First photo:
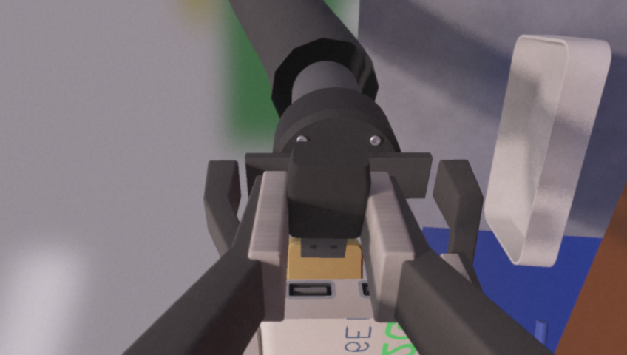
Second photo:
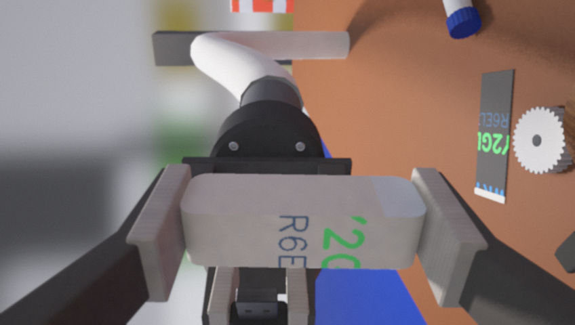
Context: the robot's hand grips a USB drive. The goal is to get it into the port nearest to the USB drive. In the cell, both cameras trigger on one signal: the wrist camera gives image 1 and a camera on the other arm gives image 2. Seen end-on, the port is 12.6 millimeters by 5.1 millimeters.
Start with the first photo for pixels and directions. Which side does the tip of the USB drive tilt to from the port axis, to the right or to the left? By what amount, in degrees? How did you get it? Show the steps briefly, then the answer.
Tip at [322, 251]
30 mm back along its center line: [328, 177]
If it were straight, that would be at [325, 154]
The difference has a component of 3.0 px to the right
At about 4.38 px/mm, that's 3.0 / 4.38 = 0.7 mm
Its rear end leans asin(0.7 / 30) = 1° that way, so its tip points to the left
=> 1 degree left
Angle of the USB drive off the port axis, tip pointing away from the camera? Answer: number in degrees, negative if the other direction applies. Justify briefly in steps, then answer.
Tip at [322, 251]
30 mm back along its center line: [328, 177]
If it were straight, that would be at [325, 154]
The difference has a component of 18.4 px nearer to the camera
At about 2.18 px/mm, that's 18.4 / 2.18 = 8.4 mm
Its rear end leans asin(8.4 / 30) = 16° that way, so its tip points further from the camera
=> +16
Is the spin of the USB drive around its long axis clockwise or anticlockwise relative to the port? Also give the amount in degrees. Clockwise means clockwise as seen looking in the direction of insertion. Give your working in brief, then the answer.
Across its tip, its midline runs from [300, 250] to [344, 251]
Matched to the port, that would run from [300, 251] to [344, 251]
So it's rolled about 1° clockwise
=> 1 degree clockwise
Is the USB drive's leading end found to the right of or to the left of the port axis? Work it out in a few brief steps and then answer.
Tip at [322, 251], port at [310, 289]
Gap along the axis ≈ 14.9 mm
Pushed straight in, it lands at [321, 289]
Its miss has a component of 11.0 px to the right
Scale that way ≈ 3.41 px/mm
Offset = 11.0 / 3.41 = 3.2 mm
=> Right
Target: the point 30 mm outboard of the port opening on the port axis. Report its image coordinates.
[311, 206]
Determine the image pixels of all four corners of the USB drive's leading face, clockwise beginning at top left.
[300, 244], [343, 244], [344, 258], [300, 258]
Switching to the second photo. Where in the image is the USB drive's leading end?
[256, 294]
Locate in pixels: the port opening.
[243, 255]
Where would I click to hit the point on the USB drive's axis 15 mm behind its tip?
[259, 316]
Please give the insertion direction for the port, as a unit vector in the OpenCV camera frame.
[0.01, -0.87, -0.49]
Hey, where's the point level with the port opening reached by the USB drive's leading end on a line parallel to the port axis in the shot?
[255, 255]
